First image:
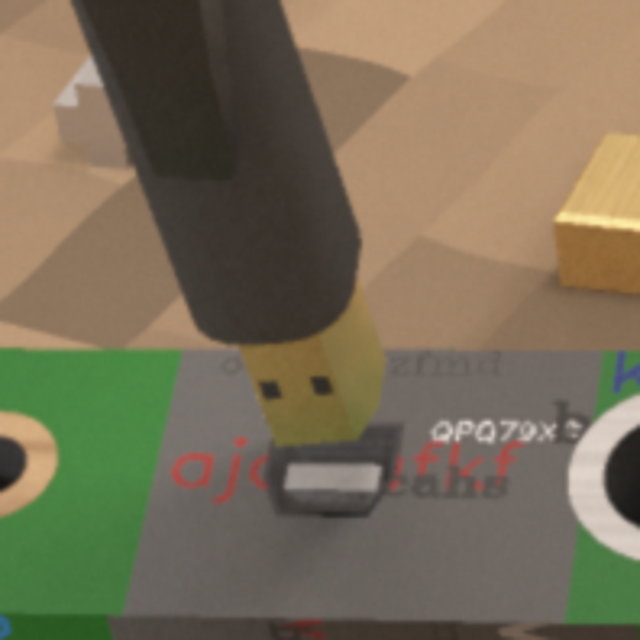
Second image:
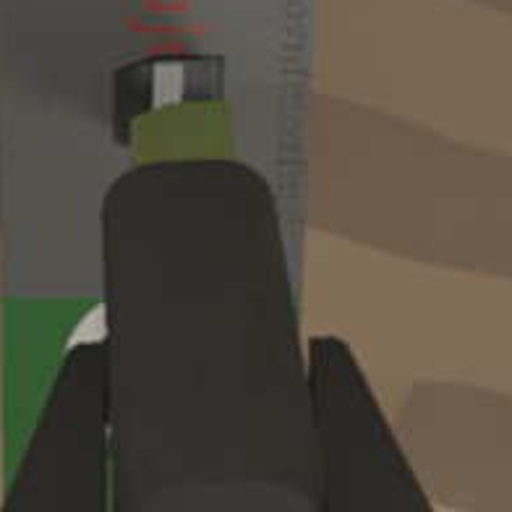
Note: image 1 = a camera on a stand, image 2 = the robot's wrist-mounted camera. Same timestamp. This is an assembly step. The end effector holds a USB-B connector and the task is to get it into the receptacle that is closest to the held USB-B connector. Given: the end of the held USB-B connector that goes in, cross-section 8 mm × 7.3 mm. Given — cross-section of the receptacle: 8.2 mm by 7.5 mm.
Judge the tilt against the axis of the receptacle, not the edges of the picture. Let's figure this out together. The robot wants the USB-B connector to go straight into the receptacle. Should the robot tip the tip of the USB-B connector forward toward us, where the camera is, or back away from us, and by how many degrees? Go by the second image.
Forward toward us, 5.1 degrees.
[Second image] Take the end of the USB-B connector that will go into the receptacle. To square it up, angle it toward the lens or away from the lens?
Toward the lens
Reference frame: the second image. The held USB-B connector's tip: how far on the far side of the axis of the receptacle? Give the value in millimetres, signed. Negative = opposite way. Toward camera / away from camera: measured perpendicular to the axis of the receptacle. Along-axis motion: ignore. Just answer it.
0.4
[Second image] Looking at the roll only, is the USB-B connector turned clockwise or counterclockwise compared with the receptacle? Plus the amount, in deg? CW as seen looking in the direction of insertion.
2.2 degrees counterclockwise
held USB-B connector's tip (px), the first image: [323, 405]
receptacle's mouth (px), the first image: [330, 469]
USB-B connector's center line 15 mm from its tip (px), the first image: [267, 250]
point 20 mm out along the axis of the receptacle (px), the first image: [281, 268]
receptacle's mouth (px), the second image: [168, 106]
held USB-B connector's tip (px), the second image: [180, 149]
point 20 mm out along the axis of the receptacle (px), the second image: [174, 256]
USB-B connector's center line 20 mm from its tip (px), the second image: [195, 285]
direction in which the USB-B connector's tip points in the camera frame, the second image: [-0.05, -0.30, 0.95]
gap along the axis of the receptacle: 5.7 mm
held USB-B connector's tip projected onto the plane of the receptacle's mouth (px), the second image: [178, 110]
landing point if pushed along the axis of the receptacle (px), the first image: [337, 461]
